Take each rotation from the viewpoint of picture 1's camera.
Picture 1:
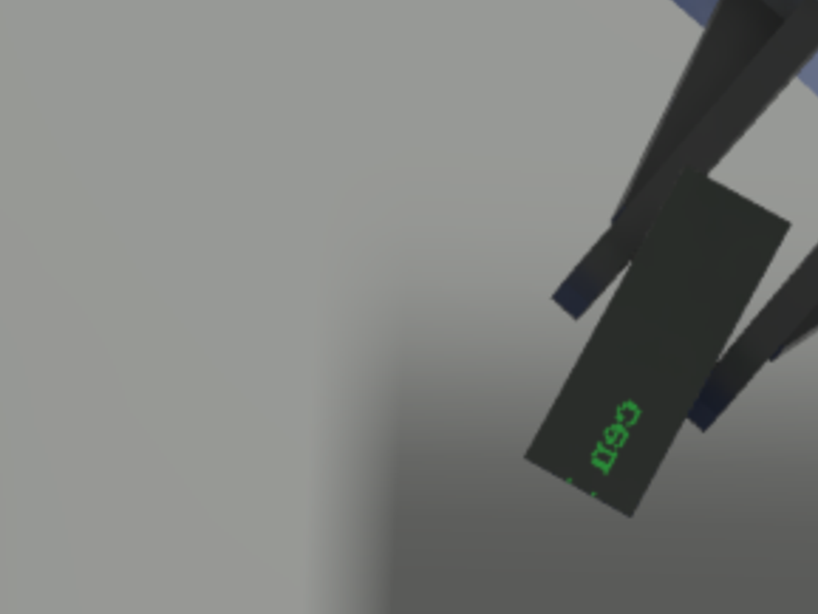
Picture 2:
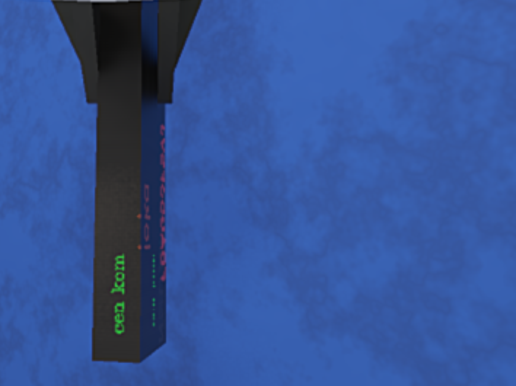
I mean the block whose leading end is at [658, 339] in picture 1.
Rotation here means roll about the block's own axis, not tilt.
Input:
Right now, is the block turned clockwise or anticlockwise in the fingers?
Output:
Anticlockwise
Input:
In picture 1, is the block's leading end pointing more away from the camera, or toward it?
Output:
Toward
